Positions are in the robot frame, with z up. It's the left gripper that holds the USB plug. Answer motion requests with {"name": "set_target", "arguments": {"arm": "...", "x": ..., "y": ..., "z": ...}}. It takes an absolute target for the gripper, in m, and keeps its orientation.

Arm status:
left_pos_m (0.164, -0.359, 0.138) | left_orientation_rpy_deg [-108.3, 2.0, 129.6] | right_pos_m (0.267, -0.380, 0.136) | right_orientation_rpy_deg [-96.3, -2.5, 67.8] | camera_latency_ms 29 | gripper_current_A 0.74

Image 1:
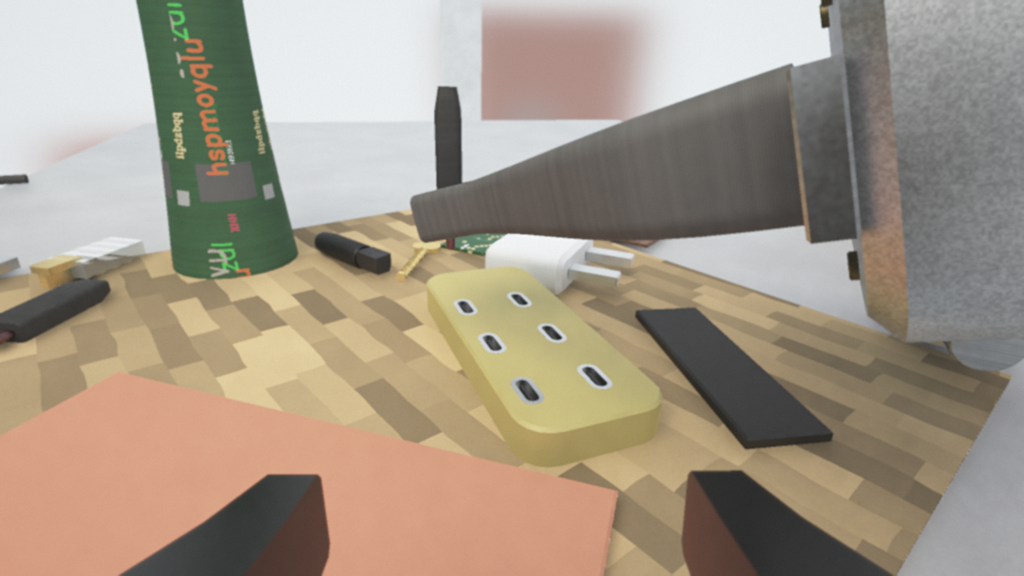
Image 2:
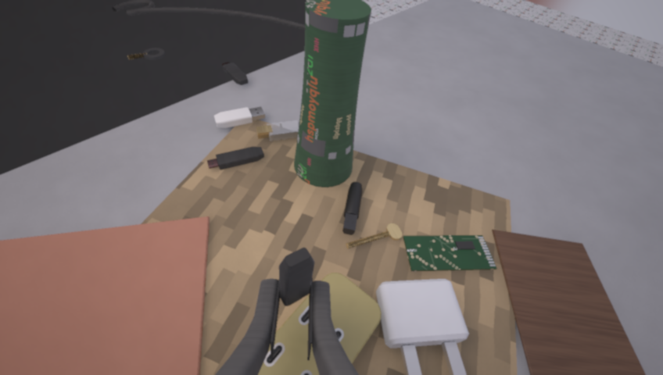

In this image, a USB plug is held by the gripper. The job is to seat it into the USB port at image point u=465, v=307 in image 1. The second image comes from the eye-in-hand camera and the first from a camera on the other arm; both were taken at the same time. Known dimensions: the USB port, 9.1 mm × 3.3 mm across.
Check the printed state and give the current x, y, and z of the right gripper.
(0.267, -0.380, 0.136)
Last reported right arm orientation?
[-96.3, -2.5, 67.8]
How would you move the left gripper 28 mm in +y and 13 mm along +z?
{"name": "set_target", "arguments": {"arm": "left", "x": 0.164, "y": -0.331, "z": 0.151}}
